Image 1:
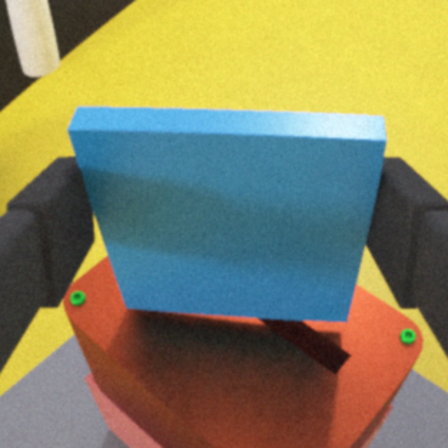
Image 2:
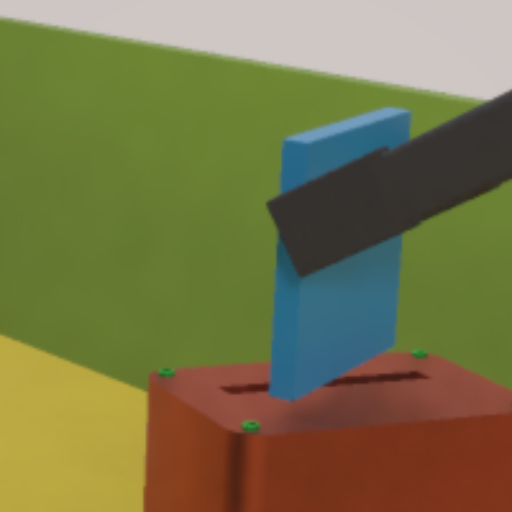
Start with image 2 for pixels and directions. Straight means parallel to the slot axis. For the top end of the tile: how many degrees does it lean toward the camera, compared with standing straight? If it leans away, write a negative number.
+3°
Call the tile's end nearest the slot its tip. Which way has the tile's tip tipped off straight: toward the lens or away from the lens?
Away from the lens, by 3°.
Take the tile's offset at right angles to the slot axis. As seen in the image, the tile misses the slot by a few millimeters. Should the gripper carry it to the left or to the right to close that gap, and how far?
To the left, 1.8 mm
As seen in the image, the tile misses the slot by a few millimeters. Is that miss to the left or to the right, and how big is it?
To the right, 1.8 mm
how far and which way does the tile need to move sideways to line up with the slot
1.8 mm left
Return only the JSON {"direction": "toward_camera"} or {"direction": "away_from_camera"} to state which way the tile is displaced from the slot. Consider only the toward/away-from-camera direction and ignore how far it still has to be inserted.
{"direction": "toward_camera"}
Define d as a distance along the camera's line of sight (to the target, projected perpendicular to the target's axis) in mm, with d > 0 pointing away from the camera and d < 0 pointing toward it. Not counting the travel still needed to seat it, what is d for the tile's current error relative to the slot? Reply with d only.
-6.5
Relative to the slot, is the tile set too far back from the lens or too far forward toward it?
Too far forward toward the lens, 6.5 mm.
